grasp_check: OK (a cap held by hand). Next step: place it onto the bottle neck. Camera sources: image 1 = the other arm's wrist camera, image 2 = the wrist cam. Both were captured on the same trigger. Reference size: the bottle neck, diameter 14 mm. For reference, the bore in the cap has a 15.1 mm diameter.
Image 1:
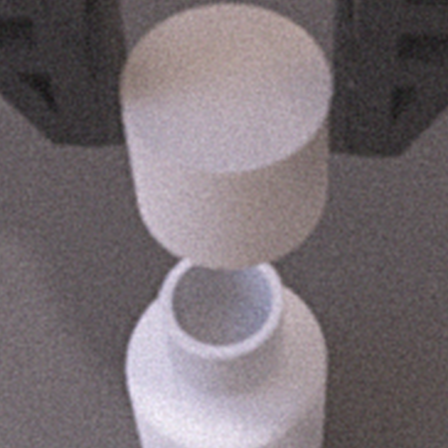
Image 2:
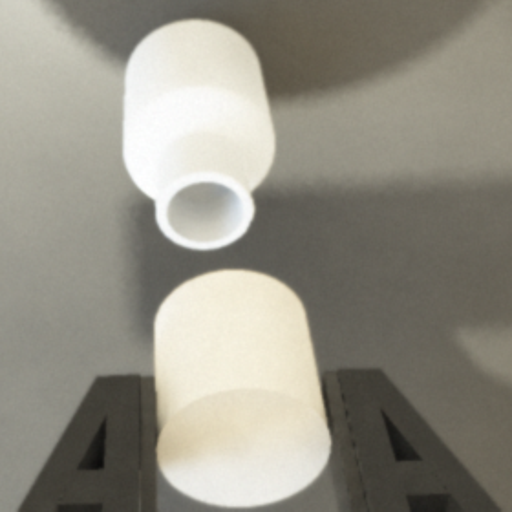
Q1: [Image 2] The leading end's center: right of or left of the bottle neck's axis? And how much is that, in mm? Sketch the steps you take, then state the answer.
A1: Leading end at [230, 326], bottle neck at [205, 212]
Gap along the axis ≈ 21.9 mm
Pushed straight on, it lands at [217, 207]
Its miss has a component of 13.2 px right
Scale that way ≈ 6.9 px/mm
Offset = 13.2 / 6.9 = 1.9 mm
Answer: 1.9 mm right

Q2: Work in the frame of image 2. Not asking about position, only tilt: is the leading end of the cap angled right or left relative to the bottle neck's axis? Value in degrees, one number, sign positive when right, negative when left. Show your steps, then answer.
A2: Leading end at [230, 326]
10 mm back along its center line: [237, 395]
If it were straight, that would be at [237, 395]
The difference has a component of 0.0 px left
At about 8.82 px/mm, that's 0.0 / 8.82 = 0.0 mm
Its tail end leans asin(0.0 / 10) = 0° that way
Answer: 0

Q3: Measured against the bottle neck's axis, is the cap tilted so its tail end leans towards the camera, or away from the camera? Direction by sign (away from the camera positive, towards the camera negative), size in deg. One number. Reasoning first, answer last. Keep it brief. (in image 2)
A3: Leading end at [230, 326]
10 mm back along its center line: [237, 395]
If it were straight, that would be at [237, 395]
The difference has a component of 0.0 px towards the camera
At about 6.19 px/mm, that's 0.0 / 6.19 = 0.0 mm
Its tail end leans asin(0.0 / 10) = 0° that way
Answer: 0
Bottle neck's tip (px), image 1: [222, 299]
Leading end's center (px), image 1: [232, 188]
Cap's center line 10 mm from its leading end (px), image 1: [229, 129]
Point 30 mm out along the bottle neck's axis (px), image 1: [209, 148]
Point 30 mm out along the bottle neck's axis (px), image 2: [220, 386]
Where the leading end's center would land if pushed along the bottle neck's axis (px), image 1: [239, 293]

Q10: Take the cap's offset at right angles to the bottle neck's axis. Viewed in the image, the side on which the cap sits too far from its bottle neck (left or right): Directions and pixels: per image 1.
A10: Right

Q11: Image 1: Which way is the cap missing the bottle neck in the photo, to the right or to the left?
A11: It's missing it to the right.
